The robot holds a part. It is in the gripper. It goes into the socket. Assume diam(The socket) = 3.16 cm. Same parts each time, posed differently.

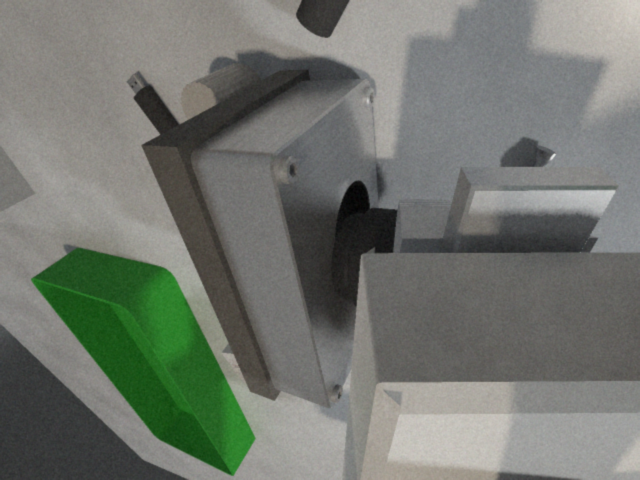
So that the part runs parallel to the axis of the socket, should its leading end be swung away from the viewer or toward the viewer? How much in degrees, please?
Toward, 1 deg

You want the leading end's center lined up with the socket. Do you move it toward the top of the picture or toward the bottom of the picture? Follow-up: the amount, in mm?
Up, 11.4 mm

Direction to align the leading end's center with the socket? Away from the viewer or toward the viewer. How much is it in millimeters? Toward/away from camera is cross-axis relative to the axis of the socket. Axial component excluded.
Away, 1.7 mm

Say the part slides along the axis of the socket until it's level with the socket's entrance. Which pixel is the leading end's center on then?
(347, 255)

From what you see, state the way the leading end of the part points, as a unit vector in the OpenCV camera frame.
[-0.89, -0.12, 0.43]

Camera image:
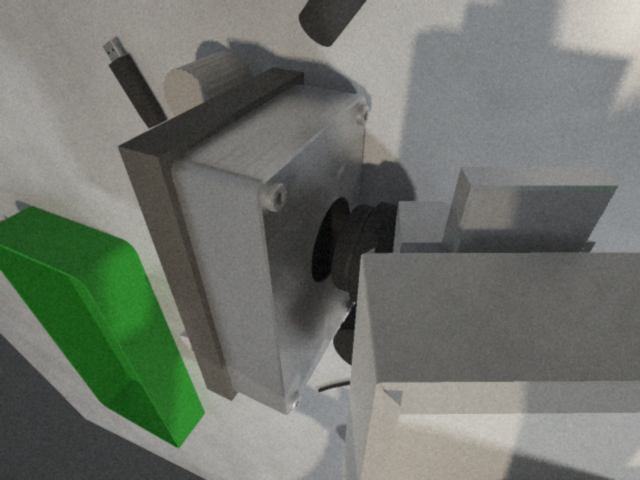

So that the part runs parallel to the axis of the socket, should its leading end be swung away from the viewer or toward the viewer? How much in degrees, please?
0 deg

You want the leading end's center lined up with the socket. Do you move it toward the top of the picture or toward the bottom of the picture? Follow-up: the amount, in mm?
0.0 mm

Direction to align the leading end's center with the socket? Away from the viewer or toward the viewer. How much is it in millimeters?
0.0 mm

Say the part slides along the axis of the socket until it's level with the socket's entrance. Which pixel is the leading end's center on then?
(332, 240)

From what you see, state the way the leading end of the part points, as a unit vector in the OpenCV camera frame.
[-0.90, -0.29, 0.33]

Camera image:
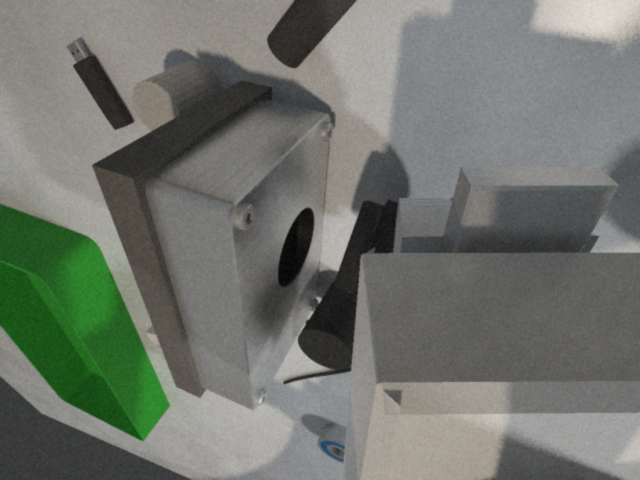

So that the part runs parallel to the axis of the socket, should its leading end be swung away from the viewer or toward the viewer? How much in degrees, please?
Away, 12 deg

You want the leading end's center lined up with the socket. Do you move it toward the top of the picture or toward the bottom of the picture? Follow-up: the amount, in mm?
Down, 7.6 mm

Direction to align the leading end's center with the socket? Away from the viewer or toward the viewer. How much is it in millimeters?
Away, 13.1 mm

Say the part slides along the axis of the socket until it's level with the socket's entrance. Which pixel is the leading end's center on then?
(292, 224)

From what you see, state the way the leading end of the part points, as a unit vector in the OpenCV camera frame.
[-0.94, -0.33, 0.03]

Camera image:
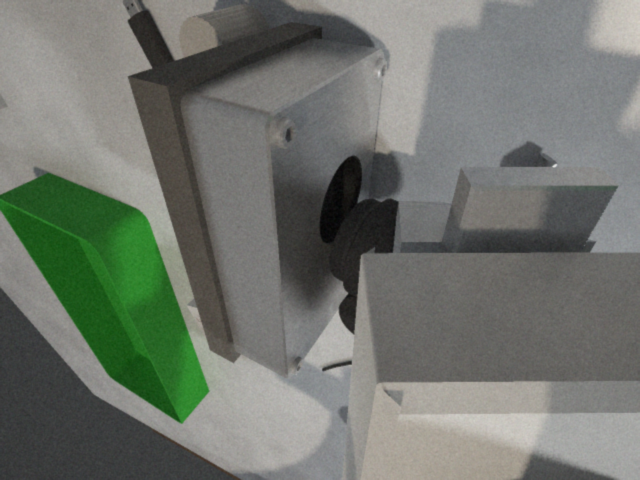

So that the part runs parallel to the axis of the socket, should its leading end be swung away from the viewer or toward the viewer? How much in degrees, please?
Toward, 3 deg

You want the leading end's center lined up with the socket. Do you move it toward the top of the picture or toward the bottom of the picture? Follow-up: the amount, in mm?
Up, 11.0 mm

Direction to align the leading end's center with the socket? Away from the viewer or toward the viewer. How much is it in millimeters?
Toward, 4.0 mm

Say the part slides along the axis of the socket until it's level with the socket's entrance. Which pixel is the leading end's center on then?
(336, 231)

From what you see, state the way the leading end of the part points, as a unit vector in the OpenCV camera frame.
[-0.82, -0.42, 0.40]

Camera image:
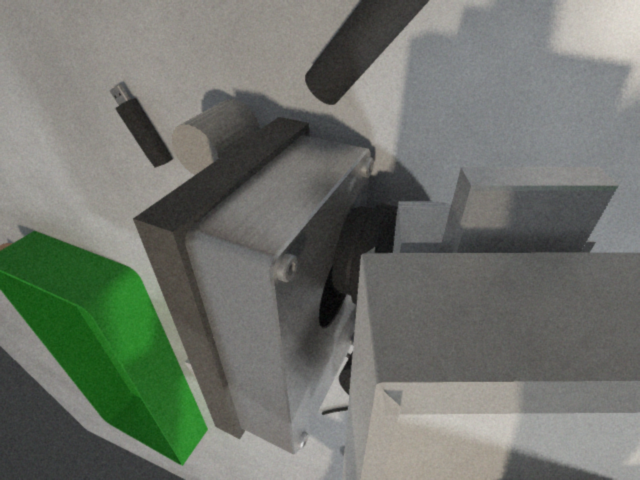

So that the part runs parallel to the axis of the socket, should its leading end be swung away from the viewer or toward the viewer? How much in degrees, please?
Away, 1 deg

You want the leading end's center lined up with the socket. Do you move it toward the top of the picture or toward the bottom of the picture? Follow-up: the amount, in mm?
Down, 14.2 mm

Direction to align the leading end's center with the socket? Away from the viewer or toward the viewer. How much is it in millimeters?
Away, 5.9 mm

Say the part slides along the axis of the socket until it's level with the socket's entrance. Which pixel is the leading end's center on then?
(345, 247)

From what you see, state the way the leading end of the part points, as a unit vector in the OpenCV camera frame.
[-0.92, -0.25, 0.31]

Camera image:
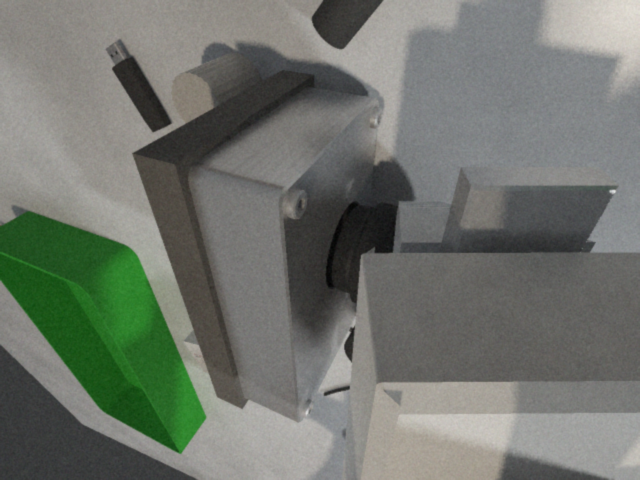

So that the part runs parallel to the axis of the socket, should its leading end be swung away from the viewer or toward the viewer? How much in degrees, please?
0 deg

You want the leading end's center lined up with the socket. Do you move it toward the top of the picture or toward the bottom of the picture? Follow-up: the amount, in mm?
0.0 mm

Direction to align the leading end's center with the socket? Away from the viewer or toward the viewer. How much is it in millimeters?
0.0 mm

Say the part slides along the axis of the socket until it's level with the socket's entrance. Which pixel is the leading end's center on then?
(344, 245)

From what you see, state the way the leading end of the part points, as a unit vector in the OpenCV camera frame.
[-0.91, -0.27, 0.31]

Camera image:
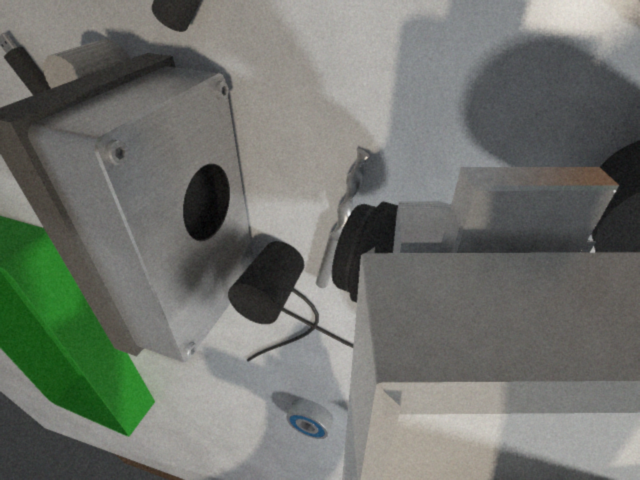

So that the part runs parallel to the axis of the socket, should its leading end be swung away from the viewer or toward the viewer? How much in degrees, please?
Toward, 2 deg

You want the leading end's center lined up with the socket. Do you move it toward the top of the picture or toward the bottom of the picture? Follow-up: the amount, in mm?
Up, 3.3 mm

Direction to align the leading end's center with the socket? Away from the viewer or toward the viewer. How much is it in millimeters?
Away, 6.8 mm

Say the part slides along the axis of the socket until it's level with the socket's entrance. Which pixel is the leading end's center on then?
(197, 208)

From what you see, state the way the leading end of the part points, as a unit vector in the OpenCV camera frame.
[-0.91, -0.30, 0.30]

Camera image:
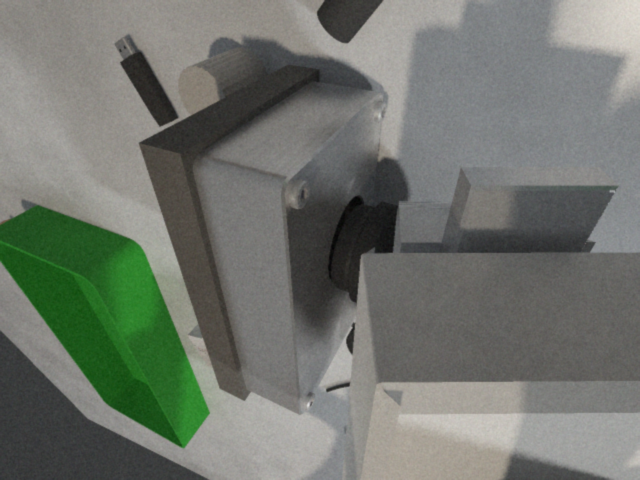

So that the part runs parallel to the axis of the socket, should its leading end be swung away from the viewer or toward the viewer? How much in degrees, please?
0 deg

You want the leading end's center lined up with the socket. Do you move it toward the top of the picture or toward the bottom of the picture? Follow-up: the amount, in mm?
Up, 2.1 mm

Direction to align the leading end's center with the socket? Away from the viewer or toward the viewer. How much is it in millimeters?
Away, 0.7 mm

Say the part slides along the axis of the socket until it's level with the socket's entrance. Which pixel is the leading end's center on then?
(345, 244)

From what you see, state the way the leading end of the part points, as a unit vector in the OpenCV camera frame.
[-0.90, -0.29, 0.33]
